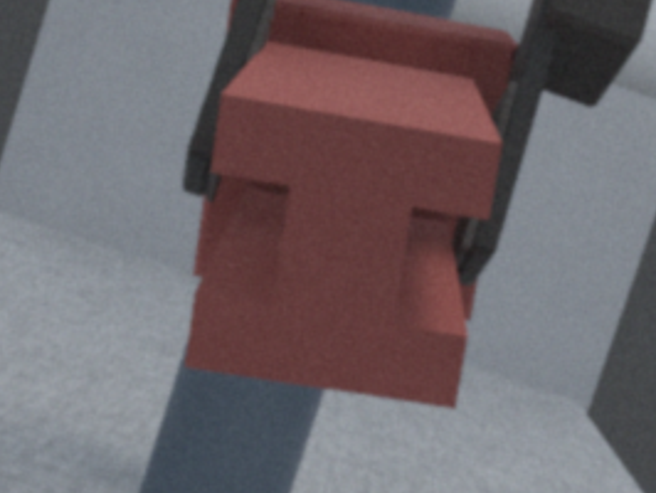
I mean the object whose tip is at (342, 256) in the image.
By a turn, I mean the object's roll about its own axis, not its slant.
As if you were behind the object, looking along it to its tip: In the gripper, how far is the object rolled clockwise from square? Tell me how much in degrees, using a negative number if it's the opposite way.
9.2
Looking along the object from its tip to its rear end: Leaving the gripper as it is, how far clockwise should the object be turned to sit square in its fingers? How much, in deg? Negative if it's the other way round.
9.2
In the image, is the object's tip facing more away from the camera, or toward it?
toward
